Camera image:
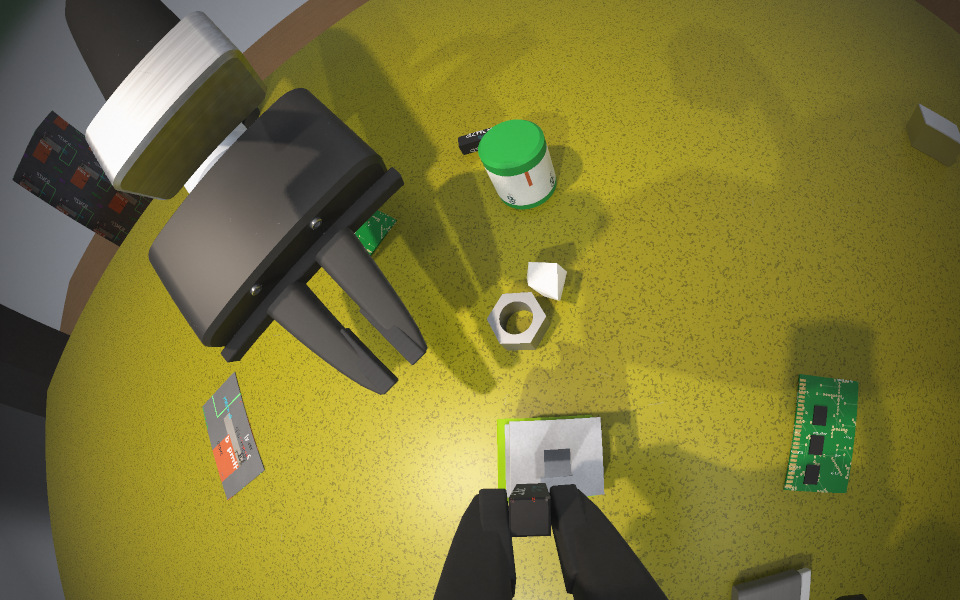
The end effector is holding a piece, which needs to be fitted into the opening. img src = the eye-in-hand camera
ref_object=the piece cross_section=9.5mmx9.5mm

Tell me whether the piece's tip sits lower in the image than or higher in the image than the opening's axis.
lower
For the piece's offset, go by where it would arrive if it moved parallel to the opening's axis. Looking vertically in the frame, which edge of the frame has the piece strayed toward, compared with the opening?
The bottom edge
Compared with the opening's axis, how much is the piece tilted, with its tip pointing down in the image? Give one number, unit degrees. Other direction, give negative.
0
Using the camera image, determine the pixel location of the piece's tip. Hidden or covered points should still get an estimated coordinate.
[531, 497]
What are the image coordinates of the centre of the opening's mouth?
[558, 463]
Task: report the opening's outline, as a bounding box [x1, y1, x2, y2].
[543, 448, 572, 477]
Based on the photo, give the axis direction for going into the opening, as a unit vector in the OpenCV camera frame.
[-0.04, 0.38, 0.92]
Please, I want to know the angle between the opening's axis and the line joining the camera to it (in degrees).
14 degrees
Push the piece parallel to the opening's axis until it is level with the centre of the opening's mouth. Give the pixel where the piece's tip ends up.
[526, 494]
